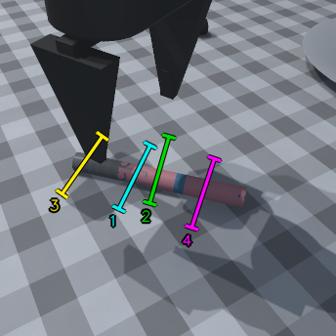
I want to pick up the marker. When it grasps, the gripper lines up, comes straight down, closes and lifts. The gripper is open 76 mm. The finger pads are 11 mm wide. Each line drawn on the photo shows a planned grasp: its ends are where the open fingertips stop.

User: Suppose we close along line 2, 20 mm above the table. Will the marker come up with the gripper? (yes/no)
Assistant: no
